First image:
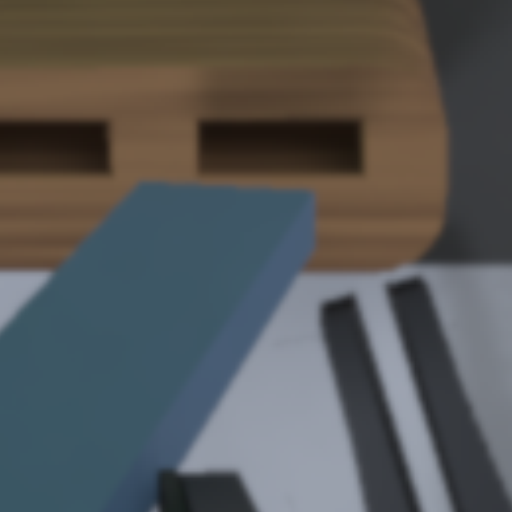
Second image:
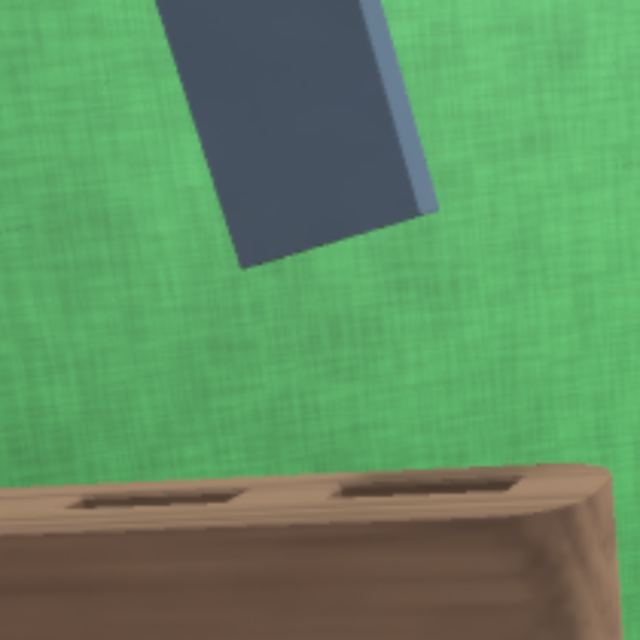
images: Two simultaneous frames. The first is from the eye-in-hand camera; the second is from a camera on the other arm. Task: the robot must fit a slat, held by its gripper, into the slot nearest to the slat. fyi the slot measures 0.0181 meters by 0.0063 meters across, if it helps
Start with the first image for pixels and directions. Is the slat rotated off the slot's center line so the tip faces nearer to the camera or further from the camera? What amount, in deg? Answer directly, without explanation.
Nearer, 2°
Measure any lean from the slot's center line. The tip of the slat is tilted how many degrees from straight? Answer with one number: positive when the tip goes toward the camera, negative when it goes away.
+2°
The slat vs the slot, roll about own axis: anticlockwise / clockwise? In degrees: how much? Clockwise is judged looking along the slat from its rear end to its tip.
0°
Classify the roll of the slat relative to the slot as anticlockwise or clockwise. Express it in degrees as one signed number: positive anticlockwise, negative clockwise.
0
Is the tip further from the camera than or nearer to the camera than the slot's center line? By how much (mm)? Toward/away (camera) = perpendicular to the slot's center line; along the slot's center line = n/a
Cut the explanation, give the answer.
Further, 1 mm
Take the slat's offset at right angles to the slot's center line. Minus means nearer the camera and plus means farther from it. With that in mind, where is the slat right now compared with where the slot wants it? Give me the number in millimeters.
+1 mm
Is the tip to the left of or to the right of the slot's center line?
Left
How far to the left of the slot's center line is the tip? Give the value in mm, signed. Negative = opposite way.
5
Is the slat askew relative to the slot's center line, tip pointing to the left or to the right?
Right
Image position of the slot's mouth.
[279, 148]
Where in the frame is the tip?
[227, 213]
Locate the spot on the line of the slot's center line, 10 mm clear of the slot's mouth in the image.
[277, 173]
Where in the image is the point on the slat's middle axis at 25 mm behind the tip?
[162, 297]
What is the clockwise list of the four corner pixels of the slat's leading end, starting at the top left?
[140, 180], [315, 189], [315, 247], [142, 236]
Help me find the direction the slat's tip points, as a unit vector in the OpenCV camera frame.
[0.33, -0.30, 0.89]
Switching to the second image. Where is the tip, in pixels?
[340, 240]
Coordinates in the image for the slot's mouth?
[419, 487]
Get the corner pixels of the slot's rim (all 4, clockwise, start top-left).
[318, 498], [340, 484], [520, 476], [503, 490]
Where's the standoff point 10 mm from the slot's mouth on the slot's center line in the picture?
[407, 379]
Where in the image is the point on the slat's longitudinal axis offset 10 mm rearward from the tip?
[306, 126]
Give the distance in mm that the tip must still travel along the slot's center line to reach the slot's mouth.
23 mm
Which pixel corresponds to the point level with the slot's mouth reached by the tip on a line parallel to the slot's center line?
[370, 490]
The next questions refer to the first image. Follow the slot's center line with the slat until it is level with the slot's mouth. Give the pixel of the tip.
[235, 153]
